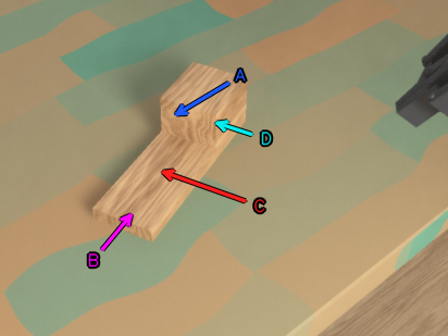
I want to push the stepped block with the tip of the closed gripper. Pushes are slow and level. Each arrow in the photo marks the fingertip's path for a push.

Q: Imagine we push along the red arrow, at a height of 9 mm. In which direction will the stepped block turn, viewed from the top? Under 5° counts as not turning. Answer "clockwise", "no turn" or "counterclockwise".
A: clockwise
